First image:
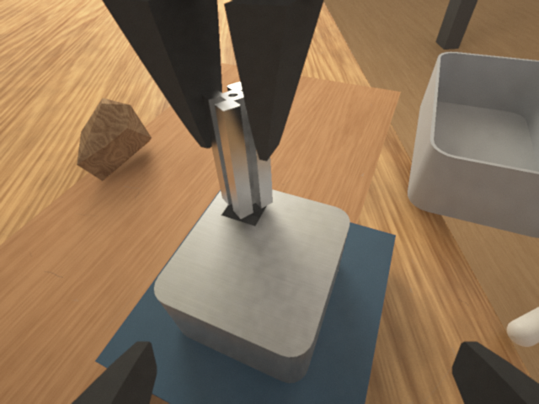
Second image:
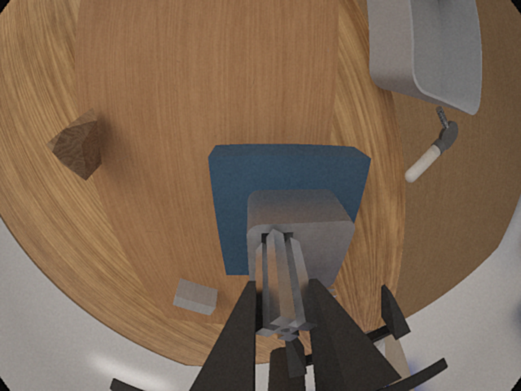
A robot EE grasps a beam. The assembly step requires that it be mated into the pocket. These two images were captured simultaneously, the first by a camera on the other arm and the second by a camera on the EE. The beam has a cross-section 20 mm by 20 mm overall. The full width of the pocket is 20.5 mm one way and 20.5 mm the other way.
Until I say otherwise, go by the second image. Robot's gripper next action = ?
Tilt the beam's rear end 5° to the far side, pivoting on its tip. Turn it 32° counterclockwise, as seen from its rear end. Shift the beam 1.8 mm to the far side. Then guide it straight in.

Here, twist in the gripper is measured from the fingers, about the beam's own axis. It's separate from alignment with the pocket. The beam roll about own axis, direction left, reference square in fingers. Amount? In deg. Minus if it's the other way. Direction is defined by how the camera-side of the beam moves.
-32
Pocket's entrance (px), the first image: (246, 207)
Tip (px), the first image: (247, 200)
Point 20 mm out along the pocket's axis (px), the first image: (242, 180)
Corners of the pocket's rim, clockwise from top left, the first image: (238, 189), (270, 199), (255, 226), (220, 215)
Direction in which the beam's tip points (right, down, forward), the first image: [0.05, 0.73, 0.68]
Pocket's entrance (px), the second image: (276, 244)
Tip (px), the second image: (277, 246)
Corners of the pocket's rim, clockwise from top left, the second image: (261, 233), (293, 232), (290, 254), (261, 255)
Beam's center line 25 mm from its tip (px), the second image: (280, 275)
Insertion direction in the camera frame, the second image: [-0.04, -0.50, 0.87]
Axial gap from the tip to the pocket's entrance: 3.6 mm
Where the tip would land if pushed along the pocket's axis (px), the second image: (276, 242)
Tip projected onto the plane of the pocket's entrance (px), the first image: (247, 204)

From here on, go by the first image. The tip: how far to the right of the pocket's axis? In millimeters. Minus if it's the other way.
1.0

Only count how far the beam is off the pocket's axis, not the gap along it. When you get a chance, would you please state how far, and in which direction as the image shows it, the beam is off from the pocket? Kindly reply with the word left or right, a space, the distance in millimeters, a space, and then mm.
right 1.0 mm
